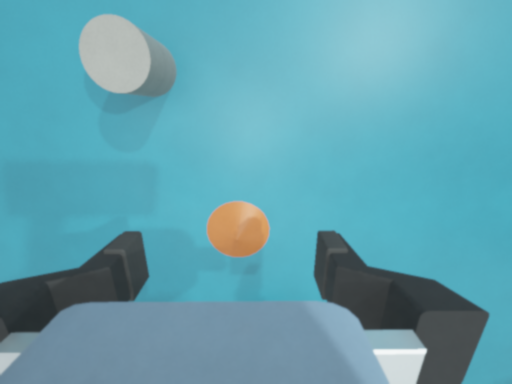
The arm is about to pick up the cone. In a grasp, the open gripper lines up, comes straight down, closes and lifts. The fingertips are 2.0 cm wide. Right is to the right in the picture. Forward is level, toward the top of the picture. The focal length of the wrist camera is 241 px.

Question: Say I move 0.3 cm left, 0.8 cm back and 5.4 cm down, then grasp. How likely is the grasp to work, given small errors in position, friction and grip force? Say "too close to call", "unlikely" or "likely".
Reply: unlikely

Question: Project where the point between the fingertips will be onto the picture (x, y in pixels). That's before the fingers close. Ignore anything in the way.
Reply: (233, 217)

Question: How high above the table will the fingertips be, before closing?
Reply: 0.7 cm

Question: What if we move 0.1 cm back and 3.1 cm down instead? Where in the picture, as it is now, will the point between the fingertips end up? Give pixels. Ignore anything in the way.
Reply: (236, 224)

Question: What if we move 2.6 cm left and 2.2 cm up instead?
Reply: (145, 293)
